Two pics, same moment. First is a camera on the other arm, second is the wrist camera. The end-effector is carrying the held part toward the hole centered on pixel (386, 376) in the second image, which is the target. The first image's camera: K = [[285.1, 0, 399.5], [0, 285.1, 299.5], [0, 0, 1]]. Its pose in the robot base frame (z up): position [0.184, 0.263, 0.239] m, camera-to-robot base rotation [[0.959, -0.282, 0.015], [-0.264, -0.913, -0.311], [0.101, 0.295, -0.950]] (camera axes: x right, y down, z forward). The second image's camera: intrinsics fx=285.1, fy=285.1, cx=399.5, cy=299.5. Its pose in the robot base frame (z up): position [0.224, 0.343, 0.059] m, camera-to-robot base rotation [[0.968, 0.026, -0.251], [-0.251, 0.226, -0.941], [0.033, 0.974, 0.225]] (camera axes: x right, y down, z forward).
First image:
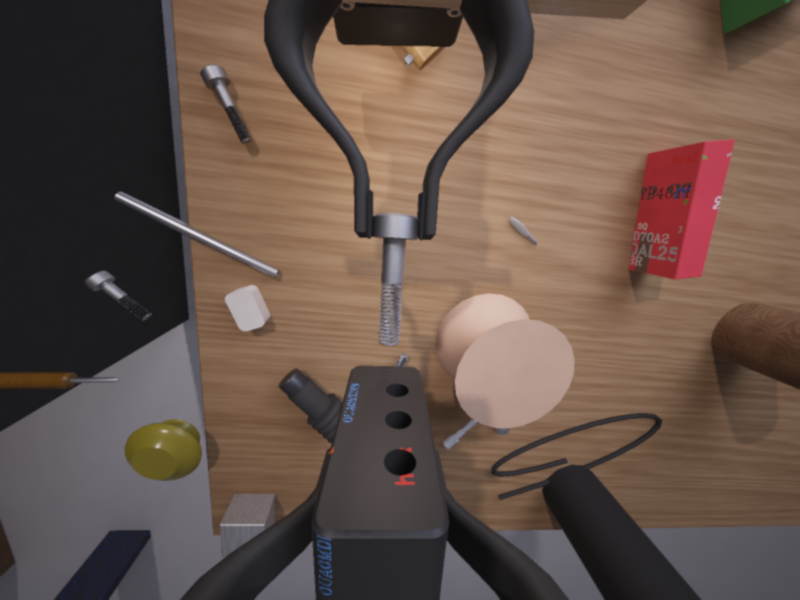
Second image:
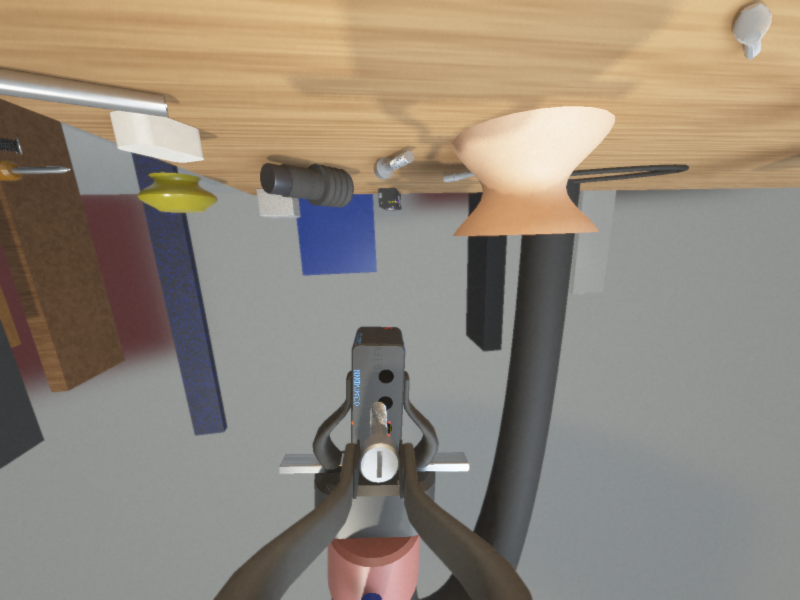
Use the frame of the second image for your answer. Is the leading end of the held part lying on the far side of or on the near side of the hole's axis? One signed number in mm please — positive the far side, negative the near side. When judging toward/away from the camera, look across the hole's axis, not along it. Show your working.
The second image: tip at (378, 408), hole at (386, 376)
The first image: tip at (388, 342), hole at (397, 390)
Let g be the gap along the axis, d the offset away from the second image's camera, and s the offset to the right in the second image
s ≈ -4.3 mm
In the second image it looks 15.9 mm out along the axis: 0.45 g + 0.89 d + 0.02 s = 15.9
In the first image it looks 16.0 mm out along the axis: 0.84 g - 0.55 d + 0.04 s = 16.0
Solving: g = 23.3 mm, d = 6.2 mm
=> 6.2
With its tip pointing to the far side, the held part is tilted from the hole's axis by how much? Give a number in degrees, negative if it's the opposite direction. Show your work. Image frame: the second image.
If it were straight, the held part would be seen about 33° from end-on
It's seen about 26° from end-on
Its rear end leans 33 - 26 = 7° to the near side, so its tip points to the far side
=> 7
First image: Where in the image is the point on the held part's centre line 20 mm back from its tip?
(391, 286)
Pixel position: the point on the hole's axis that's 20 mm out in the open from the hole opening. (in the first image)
(399, 343)
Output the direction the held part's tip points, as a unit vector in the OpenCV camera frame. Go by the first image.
[-0.06, 0.98, 0.16]
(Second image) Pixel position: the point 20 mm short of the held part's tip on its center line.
(378, 429)
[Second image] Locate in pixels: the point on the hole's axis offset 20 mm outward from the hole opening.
(386, 394)
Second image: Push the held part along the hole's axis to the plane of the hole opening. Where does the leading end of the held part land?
(378, 386)
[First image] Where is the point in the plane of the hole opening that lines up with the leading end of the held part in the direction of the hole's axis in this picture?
(386, 399)
